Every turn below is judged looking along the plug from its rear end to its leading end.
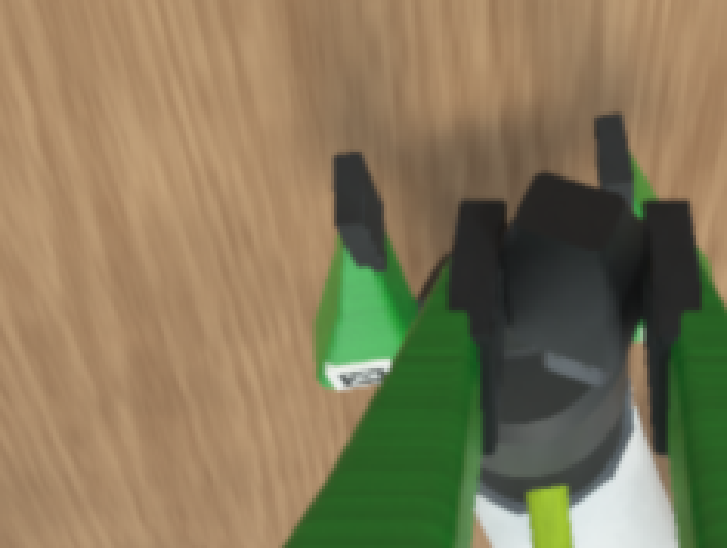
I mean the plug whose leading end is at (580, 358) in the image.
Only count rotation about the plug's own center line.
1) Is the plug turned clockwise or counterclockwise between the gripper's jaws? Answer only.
clockwise
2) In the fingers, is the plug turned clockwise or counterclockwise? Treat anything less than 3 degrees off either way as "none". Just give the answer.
clockwise
